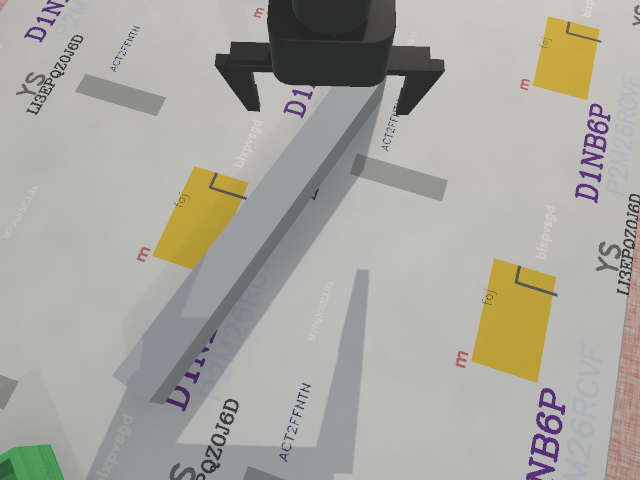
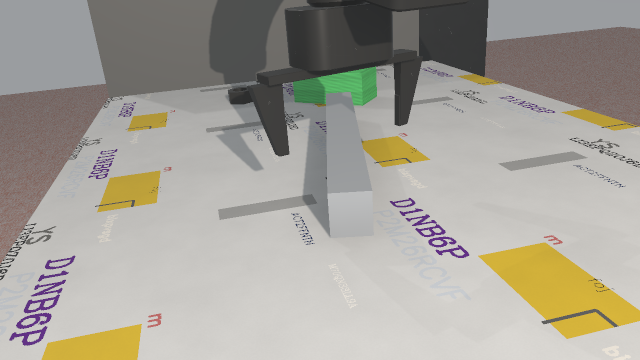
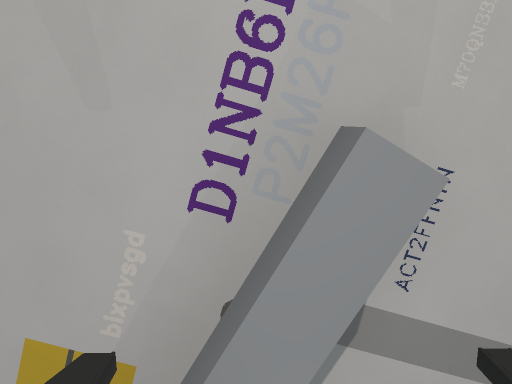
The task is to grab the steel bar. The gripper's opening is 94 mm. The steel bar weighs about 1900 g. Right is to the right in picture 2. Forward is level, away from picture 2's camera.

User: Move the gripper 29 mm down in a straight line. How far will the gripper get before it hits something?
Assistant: All the way
